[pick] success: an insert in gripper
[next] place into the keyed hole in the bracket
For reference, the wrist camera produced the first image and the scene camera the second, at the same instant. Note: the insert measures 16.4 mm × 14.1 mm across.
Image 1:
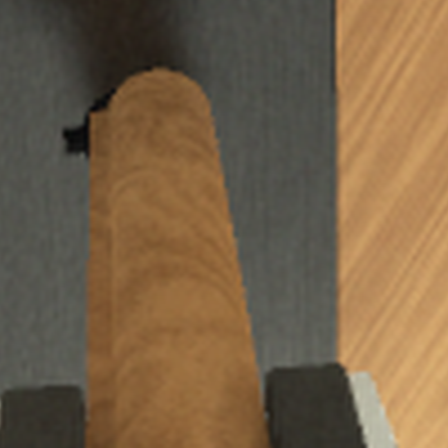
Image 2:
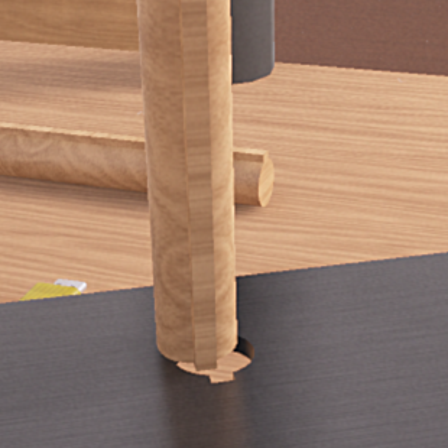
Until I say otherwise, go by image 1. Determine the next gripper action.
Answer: Swing the insert's tail end 2° to the right, pivoting on its tip. Move the insert 4 mm to the left and 2 mm away from the viewer. Then slide it straight in.
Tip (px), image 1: [159, 118]
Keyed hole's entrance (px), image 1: [133, 135]
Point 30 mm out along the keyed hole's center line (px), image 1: [149, 231]
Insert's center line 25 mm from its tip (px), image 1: [167, 196]
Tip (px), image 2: [196, 341]
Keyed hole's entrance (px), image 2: [213, 352]
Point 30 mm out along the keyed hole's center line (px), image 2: [207, 195]
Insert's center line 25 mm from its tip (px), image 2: [191, 215]
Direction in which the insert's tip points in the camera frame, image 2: [0.00, 0.87, 0.49]
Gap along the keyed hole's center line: 1 mm
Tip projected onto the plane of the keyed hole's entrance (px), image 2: [196, 344]
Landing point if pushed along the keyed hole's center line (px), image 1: [159, 116]

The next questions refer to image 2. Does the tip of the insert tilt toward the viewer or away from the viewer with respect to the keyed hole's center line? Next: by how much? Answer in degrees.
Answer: Away, 2°

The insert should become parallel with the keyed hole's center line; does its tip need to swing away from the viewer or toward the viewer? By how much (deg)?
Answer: Toward, 2°
